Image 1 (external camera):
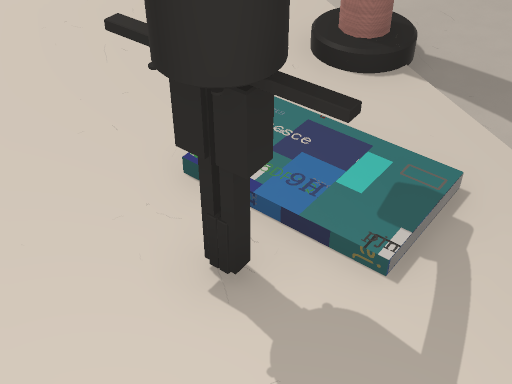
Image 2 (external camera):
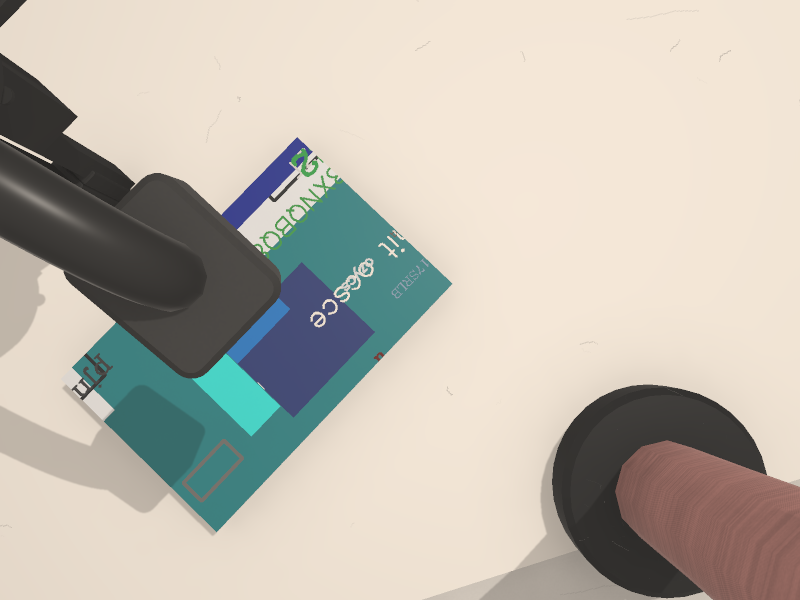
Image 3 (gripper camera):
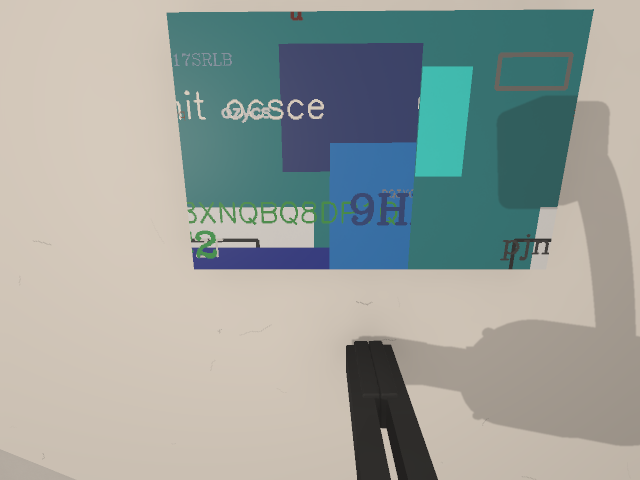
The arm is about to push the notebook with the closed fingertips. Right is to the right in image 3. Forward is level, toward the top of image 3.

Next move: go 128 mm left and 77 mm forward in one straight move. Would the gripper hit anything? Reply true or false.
true
